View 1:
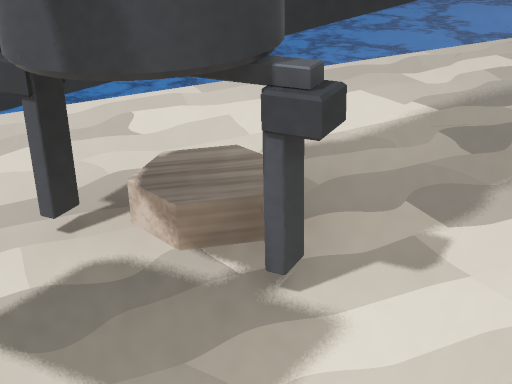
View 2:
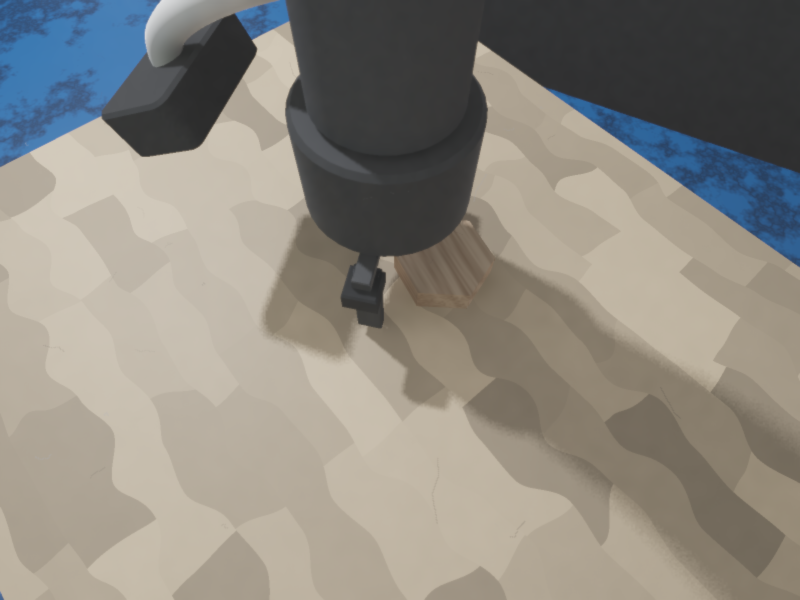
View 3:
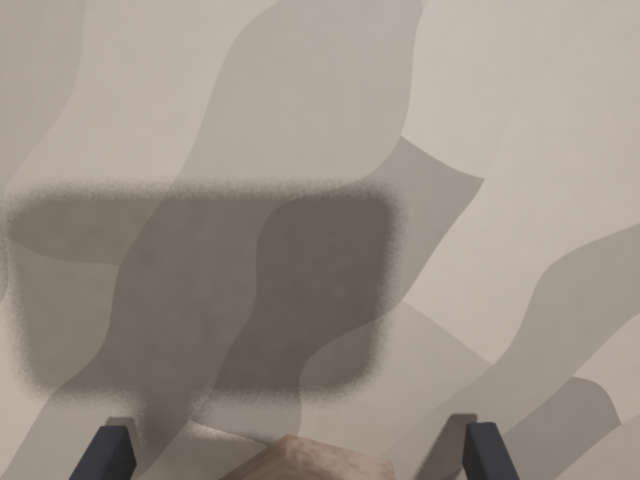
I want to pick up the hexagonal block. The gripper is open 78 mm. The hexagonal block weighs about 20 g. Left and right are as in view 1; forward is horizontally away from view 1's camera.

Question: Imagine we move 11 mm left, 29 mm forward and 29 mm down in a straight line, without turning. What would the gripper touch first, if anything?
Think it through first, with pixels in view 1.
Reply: Path of the gripper's tip: [163, 234] to [147, 267]
Height above the table: 7 mm to -22 mm
After 12 mm, a finger hits the table at [42, 224].
Answer: The table
